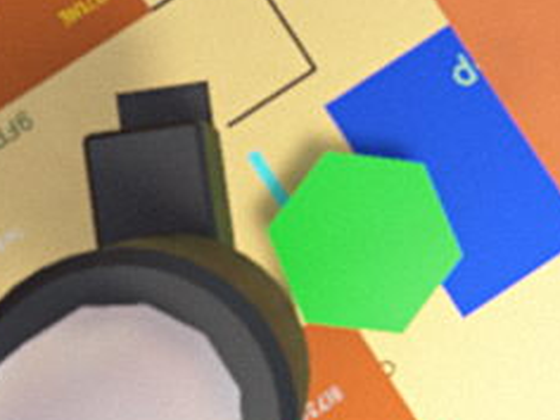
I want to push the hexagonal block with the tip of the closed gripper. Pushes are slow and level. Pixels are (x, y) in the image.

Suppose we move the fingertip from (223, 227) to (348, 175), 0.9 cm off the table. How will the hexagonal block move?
It slides, and turns clockwise by about 35° (seen from above).
